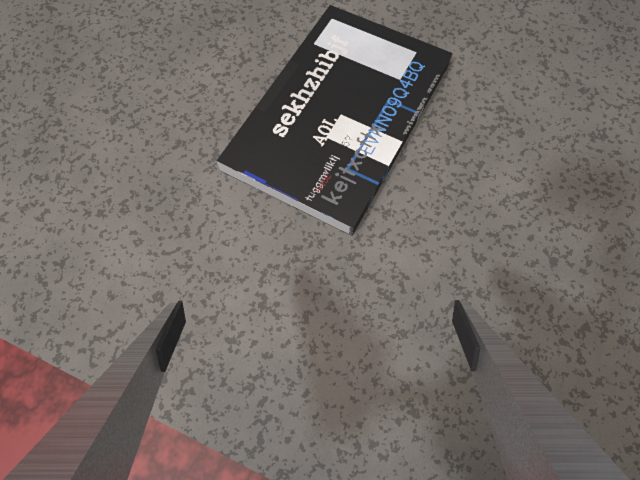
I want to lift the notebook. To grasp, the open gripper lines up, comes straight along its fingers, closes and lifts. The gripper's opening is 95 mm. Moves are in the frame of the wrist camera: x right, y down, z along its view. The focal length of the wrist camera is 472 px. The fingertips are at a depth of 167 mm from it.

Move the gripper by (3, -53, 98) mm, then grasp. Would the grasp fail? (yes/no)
yes

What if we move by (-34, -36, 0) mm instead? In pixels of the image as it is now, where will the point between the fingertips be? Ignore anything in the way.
(223, 208)

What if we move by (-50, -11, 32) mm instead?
(200, 272)
